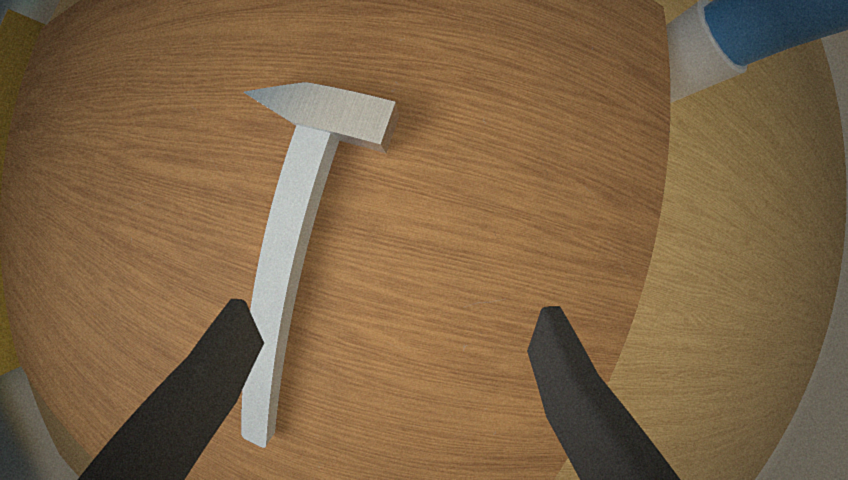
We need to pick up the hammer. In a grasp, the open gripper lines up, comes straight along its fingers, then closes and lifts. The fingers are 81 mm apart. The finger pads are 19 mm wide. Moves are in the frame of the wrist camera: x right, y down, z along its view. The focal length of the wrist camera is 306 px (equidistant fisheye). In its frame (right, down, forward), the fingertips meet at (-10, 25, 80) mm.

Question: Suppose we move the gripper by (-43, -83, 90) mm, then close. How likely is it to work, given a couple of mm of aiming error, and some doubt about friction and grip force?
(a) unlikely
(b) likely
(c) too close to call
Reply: c

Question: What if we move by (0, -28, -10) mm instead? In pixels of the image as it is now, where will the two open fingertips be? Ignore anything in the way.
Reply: (233, 229) and (551, 231)

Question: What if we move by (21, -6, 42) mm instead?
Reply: (352, 287) and (546, 287)

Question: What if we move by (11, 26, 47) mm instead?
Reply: (335, 353) and (516, 354)

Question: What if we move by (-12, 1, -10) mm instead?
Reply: (205, 329) and (500, 348)
